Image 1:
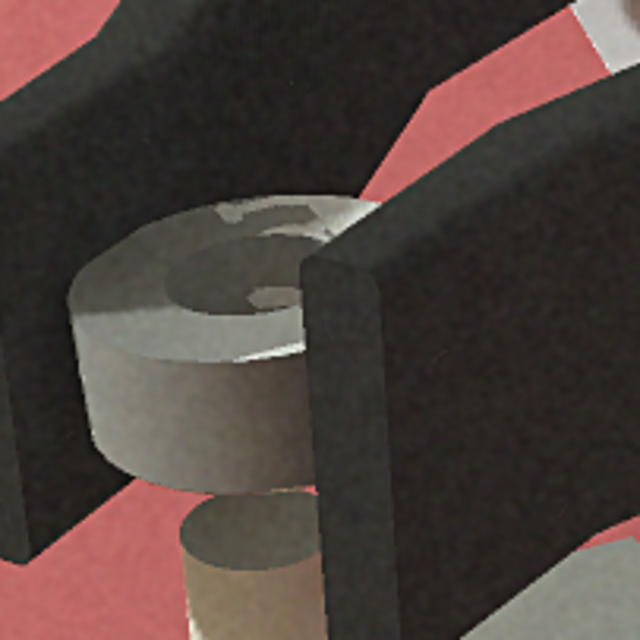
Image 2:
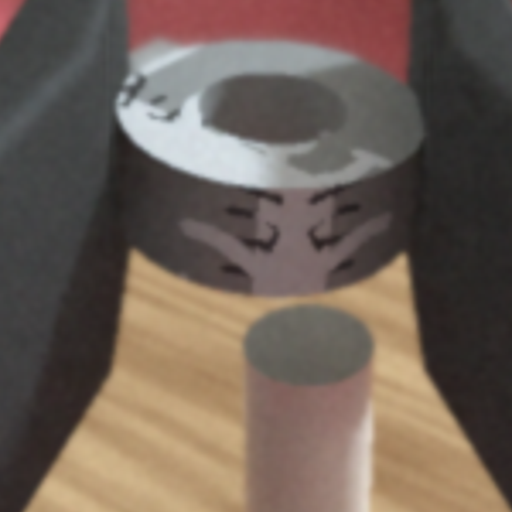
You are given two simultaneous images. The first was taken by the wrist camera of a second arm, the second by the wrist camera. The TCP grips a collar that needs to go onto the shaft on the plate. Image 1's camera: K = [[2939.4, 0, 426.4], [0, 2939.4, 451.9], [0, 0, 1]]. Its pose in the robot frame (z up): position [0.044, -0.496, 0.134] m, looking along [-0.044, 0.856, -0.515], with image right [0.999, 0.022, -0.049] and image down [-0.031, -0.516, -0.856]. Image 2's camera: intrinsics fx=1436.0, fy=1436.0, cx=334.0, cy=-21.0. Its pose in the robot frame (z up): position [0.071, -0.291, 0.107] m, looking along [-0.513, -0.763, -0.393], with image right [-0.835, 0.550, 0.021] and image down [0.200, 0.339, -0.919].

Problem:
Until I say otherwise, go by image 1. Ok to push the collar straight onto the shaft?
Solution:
No. Tilt the collar's top 2.9° to the right and 2.2° nearer to the camera, pivoting on its lower end. Shift the collar 1.4 mm to the left and 3.0 mm further from the camera. Then slide it straight on.
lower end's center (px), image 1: (274, 405)
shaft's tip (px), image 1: (258, 527)
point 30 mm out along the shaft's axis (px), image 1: (212, 28)
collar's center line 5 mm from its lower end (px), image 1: (262, 321)
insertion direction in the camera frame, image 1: [0.05, 0.86, 0.51]
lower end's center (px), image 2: (265, 211)
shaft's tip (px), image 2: (308, 343)
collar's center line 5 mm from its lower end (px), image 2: (270, 145)
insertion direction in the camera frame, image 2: [-0.02, 0.92, 0.39]
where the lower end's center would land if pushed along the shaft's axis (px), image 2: (265, 330)
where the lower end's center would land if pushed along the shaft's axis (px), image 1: (287, 553)
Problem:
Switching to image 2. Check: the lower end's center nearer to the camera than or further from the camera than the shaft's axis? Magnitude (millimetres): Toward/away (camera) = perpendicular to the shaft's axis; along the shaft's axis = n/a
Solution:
further, 1.4 mm
